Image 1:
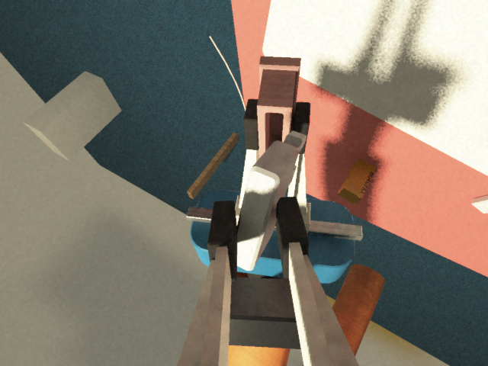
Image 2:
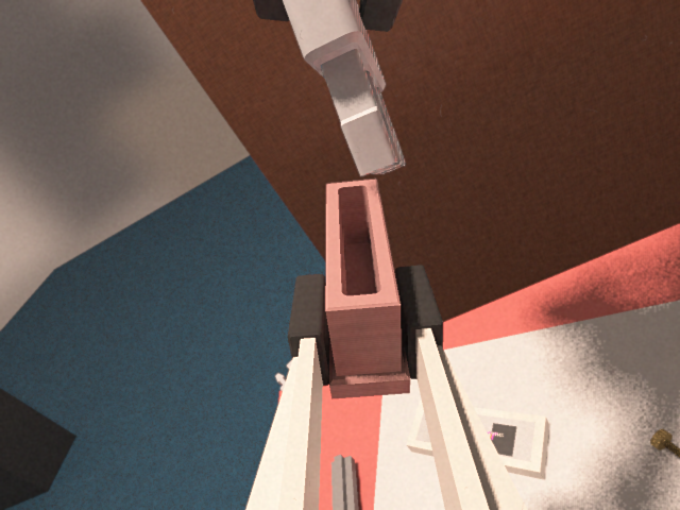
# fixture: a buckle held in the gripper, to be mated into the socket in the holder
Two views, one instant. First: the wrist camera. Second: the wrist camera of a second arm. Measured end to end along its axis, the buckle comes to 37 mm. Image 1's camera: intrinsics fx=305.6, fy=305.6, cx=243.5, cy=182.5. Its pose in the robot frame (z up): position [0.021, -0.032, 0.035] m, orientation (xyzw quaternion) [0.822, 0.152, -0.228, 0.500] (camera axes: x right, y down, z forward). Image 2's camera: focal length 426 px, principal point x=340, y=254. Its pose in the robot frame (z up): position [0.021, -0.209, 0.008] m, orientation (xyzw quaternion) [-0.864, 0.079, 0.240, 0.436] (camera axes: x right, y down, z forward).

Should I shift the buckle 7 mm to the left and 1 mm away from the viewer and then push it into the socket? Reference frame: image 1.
No. Tilt the buckle's rear end 15.9° to the right and 30.4° away from the viewer, pivoting on its leading end. Twist it 5.9° anticlockwise, as seen from its rear end. Then make that move, and slide it straight in.
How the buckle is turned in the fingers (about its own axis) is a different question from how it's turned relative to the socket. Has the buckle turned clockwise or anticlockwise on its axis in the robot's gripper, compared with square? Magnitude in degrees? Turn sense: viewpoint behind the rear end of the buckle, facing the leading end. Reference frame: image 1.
15.4° clockwise
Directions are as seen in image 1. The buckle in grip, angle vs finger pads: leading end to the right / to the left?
Right
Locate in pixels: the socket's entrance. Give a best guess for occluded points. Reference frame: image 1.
x=273, y=142
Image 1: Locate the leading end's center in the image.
x=287, y=170
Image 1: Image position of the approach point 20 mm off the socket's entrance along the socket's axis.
x=268, y=185
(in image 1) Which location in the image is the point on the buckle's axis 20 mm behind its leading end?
x=269, y=197
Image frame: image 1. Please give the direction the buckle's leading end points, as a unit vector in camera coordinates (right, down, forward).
[0.41, -0.49, 0.77]
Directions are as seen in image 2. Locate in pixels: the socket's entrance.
x=356, y=231
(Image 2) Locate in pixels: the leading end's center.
x=387, y=169
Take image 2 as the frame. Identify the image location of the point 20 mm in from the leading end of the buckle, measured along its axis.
x=350, y=64
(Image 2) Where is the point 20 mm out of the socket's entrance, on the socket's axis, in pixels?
x=347, y=138
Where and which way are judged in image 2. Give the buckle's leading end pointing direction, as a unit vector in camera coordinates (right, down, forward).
[0.35, 0.93, 0.11]
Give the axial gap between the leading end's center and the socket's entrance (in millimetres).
13
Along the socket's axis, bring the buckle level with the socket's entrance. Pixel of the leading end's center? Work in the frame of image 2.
x=389, y=226
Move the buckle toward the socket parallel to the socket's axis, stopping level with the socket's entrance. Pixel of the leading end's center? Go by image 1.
x=290, y=142
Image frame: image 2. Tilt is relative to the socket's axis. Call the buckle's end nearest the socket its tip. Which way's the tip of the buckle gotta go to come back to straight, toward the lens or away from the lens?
Away
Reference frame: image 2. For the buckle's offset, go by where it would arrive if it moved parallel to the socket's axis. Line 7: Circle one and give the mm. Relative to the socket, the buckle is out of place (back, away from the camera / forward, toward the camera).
Back, away from the camera, 1 mm
